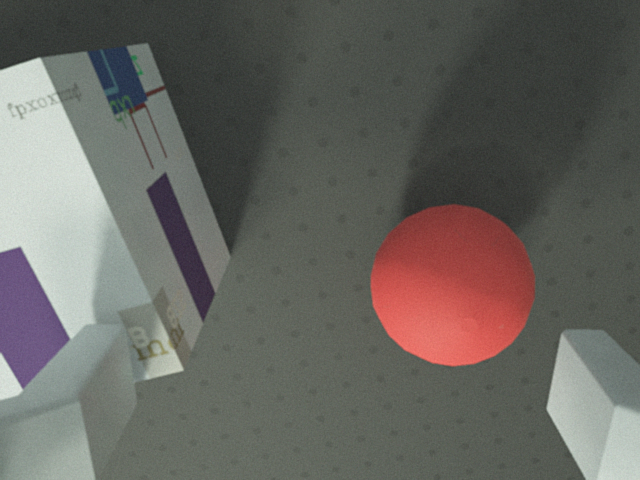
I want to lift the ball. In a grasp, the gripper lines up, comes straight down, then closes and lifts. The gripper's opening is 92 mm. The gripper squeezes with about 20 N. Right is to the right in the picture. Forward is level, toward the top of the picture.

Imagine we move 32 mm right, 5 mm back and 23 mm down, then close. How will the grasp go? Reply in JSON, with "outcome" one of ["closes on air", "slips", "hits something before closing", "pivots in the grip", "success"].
{"outcome": "slips"}
